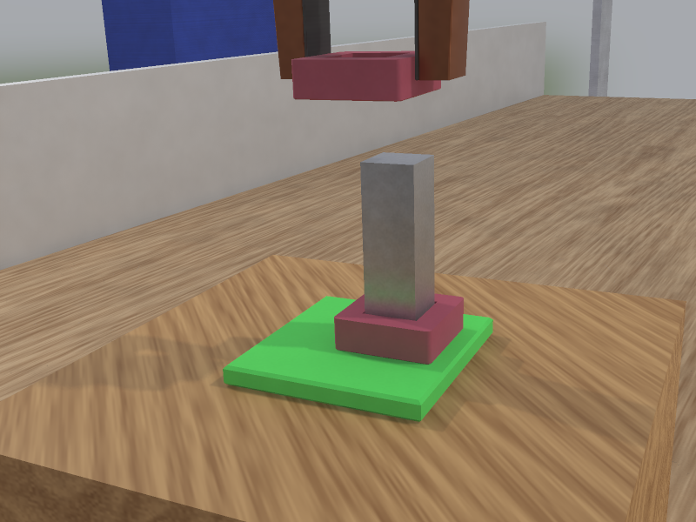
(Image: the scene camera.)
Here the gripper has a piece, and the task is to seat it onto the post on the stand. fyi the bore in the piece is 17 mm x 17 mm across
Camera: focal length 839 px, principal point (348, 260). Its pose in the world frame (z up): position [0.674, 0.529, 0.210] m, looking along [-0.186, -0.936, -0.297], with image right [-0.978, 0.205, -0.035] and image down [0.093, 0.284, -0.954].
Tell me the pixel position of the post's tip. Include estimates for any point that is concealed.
(397, 158)

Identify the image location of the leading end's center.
(369, 93)

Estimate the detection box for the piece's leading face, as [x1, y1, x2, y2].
[291, 87, 442, 101]

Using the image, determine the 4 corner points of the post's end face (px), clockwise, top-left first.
(360, 162), (383, 152), (434, 154), (413, 165)

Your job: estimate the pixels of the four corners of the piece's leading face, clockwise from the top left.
(291, 99), (343, 87), (442, 88), (400, 101)

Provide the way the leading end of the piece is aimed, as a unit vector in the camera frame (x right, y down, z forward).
[0.03, 0.95, 0.30]

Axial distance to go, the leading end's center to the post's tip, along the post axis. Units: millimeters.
19.2 mm

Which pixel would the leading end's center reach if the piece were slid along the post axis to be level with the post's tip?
(371, 165)

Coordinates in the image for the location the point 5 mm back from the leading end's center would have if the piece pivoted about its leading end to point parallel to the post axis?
(368, 74)

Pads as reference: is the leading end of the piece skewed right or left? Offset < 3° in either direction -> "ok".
ok

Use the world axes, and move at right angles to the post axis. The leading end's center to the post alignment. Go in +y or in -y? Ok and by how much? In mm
-y, 7.8 mm

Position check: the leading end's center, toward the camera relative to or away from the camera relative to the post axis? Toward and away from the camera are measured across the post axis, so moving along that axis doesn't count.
Toward

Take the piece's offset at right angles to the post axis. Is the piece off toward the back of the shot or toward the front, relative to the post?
Toward the front

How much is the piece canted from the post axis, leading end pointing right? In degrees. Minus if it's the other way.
0

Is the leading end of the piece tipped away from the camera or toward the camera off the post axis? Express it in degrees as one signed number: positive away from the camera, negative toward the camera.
0

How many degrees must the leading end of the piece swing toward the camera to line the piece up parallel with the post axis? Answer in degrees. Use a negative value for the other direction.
0

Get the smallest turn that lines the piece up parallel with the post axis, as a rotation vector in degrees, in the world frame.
[0, 0, 0]

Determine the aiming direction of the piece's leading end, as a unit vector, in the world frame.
[0.00, 0.00, -1.00]

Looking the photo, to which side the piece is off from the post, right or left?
Left

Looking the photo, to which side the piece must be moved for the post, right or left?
Right
